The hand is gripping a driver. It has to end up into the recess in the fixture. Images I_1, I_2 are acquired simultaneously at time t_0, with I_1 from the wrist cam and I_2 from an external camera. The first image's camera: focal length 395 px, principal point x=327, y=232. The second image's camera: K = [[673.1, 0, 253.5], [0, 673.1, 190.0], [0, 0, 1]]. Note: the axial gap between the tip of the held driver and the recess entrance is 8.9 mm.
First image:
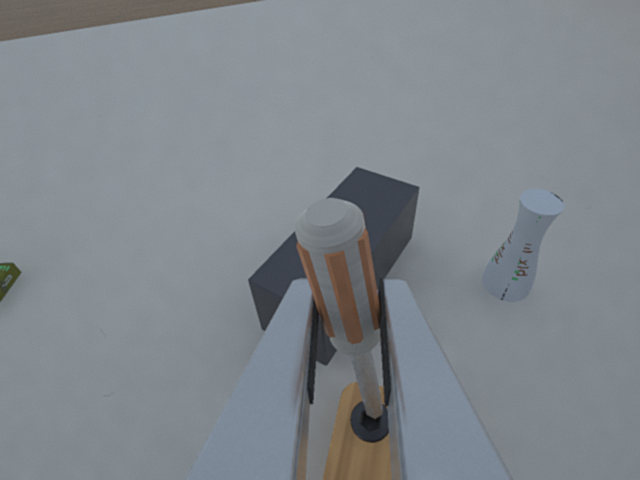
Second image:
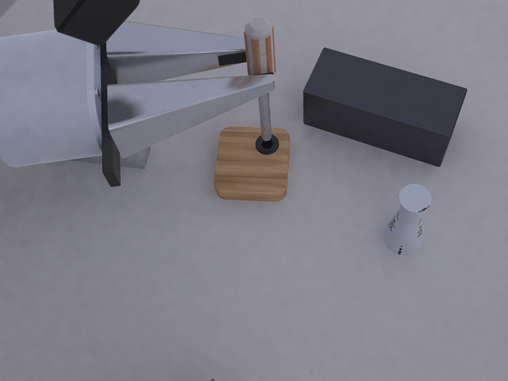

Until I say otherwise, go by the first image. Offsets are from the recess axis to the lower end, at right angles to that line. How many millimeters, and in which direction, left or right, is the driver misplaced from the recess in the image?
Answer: 1 mm, right

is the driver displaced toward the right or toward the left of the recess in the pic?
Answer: toward the right
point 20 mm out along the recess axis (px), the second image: x=265, y=127
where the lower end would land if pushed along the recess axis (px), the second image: x=267, y=144
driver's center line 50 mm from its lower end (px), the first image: x=356, y=336

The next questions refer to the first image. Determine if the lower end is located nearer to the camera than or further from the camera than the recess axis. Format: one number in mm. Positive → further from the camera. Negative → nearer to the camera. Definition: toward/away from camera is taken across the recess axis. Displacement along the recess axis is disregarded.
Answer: 0
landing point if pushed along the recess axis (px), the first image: x=373, y=419
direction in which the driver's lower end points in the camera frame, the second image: [0.06, 0.58, 0.81]
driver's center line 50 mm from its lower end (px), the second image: x=262, y=84
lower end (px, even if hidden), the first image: x=374, y=409
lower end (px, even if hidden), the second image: x=266, y=137
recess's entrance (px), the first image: x=370, y=419
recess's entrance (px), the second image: x=267, y=143

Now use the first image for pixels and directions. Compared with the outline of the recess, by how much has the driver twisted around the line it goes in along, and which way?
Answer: Anticlockwise, 11°.

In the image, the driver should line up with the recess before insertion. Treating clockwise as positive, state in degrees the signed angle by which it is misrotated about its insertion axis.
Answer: -11°
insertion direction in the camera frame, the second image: [0.07, 0.45, 0.89]
